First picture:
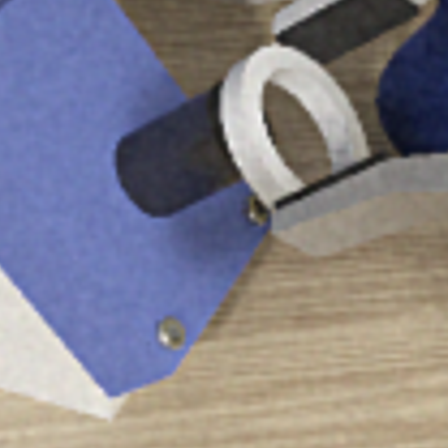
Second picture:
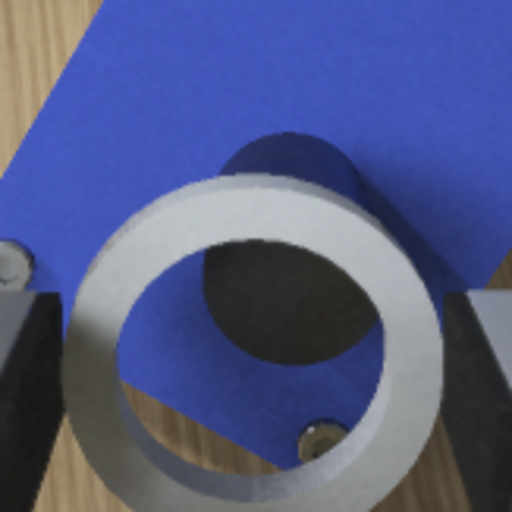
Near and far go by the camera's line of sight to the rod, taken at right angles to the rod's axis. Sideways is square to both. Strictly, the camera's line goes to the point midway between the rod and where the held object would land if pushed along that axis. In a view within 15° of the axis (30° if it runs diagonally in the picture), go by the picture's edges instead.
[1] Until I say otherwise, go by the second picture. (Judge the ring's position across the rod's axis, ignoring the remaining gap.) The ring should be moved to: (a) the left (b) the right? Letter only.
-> b
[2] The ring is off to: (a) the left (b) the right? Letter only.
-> a
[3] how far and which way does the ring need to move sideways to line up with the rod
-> 4.4 mm right
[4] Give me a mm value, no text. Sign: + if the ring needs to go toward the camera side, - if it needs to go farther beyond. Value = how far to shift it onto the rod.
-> 4.6
